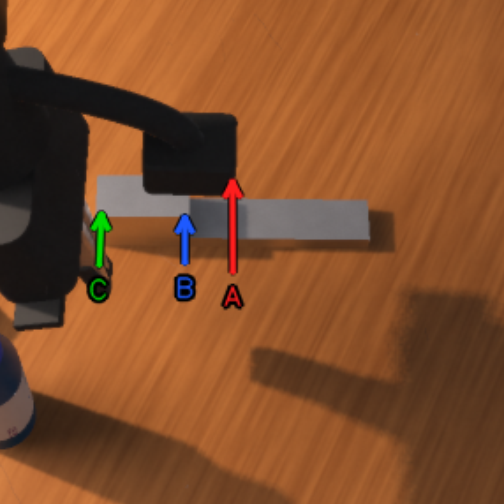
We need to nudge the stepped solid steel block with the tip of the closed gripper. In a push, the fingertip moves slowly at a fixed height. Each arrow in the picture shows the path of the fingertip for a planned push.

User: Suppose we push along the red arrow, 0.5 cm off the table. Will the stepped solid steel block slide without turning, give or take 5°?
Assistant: No
